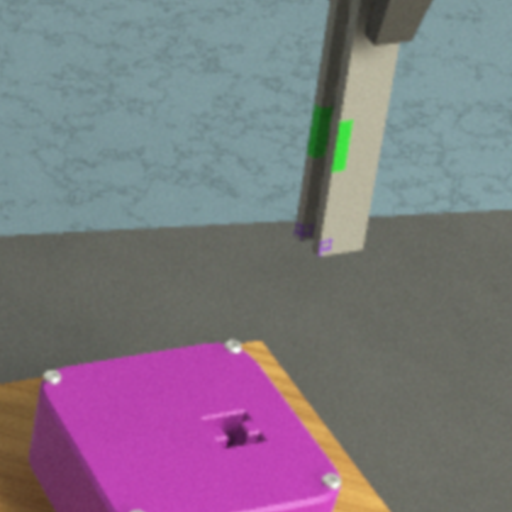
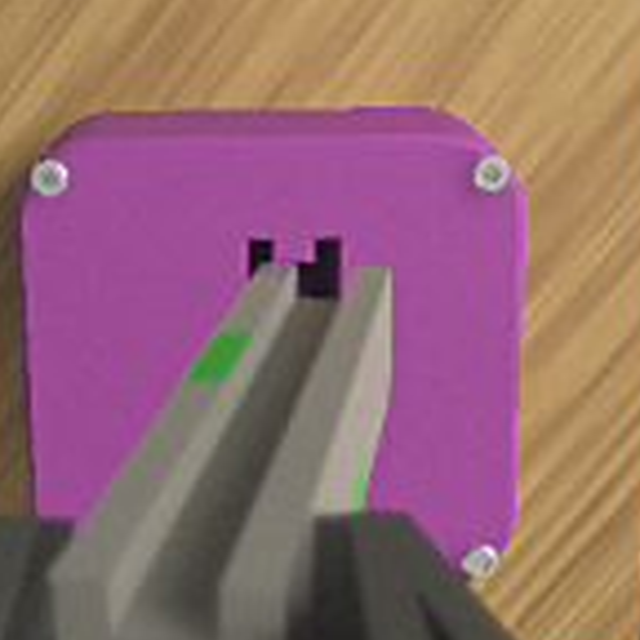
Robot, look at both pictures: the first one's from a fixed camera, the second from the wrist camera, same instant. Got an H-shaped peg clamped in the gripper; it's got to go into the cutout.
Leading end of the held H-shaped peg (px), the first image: [327, 242]
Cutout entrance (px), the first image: [234, 429]
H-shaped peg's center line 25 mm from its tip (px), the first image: [342, 154]
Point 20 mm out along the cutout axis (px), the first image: [248, 375]
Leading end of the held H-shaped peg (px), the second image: [325, 328]
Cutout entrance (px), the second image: [292, 286]
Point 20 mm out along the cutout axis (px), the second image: [296, 324]
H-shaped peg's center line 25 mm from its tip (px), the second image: [289, 412]
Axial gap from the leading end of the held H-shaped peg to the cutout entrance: 64.3 mm
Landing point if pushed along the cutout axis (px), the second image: [302, 201]
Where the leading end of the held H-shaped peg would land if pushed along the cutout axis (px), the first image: [275, 425]
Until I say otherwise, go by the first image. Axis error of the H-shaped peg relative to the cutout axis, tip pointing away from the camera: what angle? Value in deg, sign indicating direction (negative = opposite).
-8
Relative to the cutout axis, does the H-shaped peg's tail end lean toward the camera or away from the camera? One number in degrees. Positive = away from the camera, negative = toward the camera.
8
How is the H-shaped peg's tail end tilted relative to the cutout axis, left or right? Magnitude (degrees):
6° left
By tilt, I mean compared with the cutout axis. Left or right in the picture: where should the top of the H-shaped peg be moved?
Right
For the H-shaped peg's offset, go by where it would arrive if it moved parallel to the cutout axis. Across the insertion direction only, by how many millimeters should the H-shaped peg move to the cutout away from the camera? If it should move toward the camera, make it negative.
-6.2 mm
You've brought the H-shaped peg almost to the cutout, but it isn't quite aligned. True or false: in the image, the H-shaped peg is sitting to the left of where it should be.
False
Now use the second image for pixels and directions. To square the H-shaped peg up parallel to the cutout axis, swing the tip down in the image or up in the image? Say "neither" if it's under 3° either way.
neither
